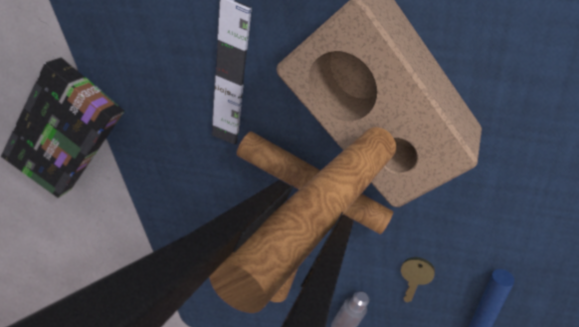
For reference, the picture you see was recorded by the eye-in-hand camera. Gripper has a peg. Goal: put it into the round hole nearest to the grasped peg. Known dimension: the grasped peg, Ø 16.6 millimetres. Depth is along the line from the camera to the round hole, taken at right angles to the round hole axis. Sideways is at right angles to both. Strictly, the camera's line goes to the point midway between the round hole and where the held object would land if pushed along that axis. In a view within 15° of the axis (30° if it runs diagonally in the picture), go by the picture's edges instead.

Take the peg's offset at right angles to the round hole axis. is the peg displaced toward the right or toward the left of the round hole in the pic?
toward the left

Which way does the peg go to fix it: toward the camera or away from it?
Away from the camera, 6.3 mm.

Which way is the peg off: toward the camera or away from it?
Toward the camera, 6.3 mm.

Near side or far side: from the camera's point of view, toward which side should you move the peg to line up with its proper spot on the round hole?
Far side

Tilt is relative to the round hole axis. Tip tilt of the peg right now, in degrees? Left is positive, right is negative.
-8°
